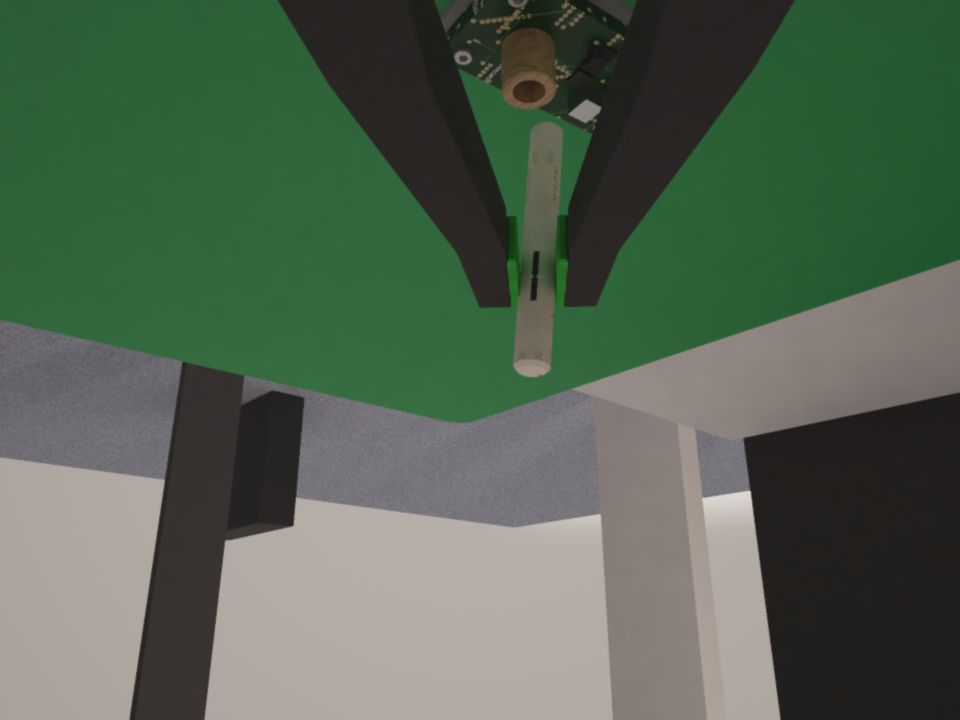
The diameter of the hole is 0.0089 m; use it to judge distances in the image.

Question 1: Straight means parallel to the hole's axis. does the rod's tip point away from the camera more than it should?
yes

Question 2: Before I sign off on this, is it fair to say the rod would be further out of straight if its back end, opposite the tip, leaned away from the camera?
No
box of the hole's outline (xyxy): [512, 80, 545, 103]
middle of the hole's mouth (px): (529, 91)
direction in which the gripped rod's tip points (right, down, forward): [0.09, -0.91, 0.41]
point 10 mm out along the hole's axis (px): (530, 122)

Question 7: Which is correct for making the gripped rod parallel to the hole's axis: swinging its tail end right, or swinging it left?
right

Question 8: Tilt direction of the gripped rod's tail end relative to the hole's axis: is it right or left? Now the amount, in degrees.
left, 5°

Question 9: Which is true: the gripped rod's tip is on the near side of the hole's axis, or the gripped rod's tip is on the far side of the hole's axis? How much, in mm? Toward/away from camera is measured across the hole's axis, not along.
near side, 12.7 mm

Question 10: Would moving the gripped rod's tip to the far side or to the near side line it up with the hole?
far side
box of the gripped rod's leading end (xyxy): [534, 122, 559, 139]

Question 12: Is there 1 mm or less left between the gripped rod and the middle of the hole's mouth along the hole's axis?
no

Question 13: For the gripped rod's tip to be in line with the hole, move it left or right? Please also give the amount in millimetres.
left, 4.2 mm
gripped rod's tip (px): (547, 130)
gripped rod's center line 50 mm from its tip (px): (535, 312)
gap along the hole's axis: 22.9 mm
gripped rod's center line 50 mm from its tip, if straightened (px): (554, 319)
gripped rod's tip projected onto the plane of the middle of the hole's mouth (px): (543, 56)
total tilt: 6°
